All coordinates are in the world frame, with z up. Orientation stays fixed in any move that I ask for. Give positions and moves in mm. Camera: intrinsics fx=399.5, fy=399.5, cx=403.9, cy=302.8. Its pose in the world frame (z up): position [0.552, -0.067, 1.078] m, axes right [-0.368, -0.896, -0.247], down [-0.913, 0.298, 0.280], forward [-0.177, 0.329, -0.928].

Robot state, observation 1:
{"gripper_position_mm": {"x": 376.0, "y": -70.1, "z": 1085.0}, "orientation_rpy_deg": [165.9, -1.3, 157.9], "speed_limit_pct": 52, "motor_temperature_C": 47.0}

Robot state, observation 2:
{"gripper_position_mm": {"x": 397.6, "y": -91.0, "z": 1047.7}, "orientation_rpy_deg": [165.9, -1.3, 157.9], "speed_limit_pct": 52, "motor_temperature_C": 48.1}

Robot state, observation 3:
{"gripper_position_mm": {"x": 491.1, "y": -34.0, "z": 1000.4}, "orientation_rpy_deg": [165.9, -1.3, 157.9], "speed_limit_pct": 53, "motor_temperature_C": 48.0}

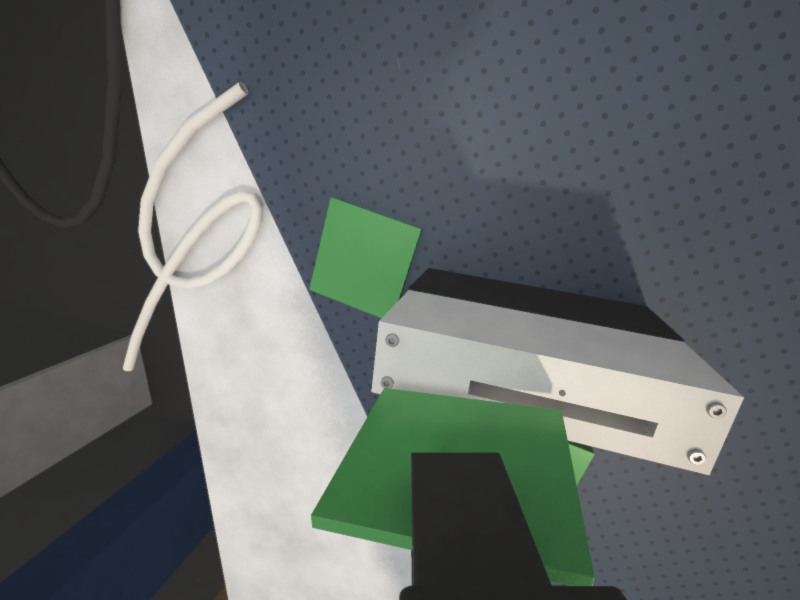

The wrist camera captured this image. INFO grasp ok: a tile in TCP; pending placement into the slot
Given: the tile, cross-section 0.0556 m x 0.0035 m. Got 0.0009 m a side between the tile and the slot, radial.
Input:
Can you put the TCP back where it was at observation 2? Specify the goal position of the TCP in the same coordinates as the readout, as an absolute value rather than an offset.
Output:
{"x": 397.6, "y": -91.0, "z": 1047.7}

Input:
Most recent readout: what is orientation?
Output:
[165.9, -1.3, 157.9]

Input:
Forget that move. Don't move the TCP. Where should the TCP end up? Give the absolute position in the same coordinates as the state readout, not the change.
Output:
{"x": 491.1, "y": -34.0, "z": 1000.4}
